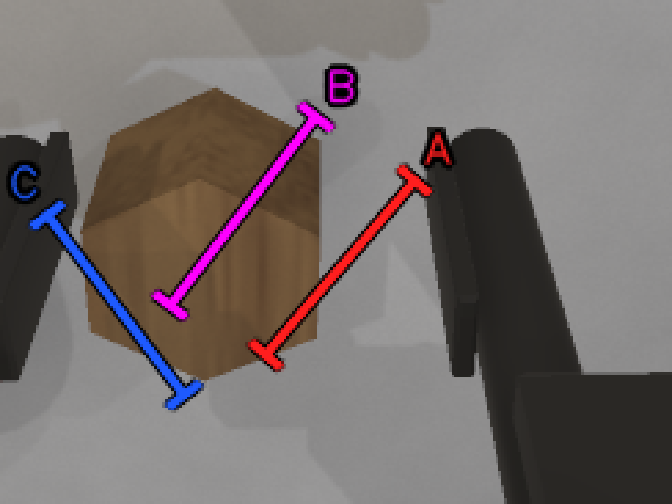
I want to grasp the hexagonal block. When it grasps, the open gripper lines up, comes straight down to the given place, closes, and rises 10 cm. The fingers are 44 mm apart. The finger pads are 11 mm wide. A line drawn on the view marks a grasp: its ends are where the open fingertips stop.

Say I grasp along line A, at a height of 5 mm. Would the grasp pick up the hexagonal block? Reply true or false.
false
